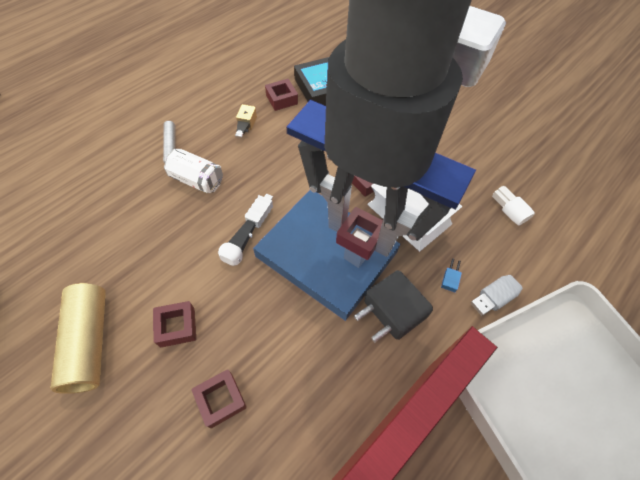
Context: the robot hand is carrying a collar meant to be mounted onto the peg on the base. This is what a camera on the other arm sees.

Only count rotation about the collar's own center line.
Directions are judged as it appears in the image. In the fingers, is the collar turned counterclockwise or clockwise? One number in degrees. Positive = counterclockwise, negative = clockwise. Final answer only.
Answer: -2
